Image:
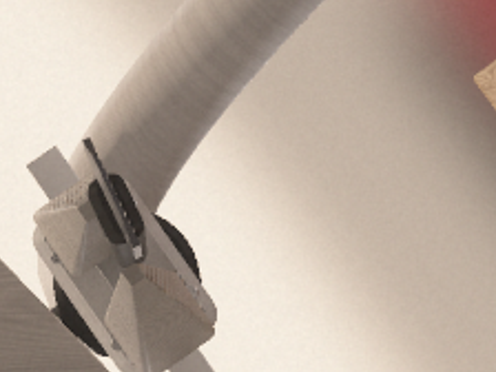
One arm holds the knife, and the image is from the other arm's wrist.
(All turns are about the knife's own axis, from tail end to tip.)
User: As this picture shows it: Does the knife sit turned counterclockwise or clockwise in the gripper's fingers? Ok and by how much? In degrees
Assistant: clockwise, 10°

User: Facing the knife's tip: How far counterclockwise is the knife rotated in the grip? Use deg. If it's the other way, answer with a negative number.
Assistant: -10
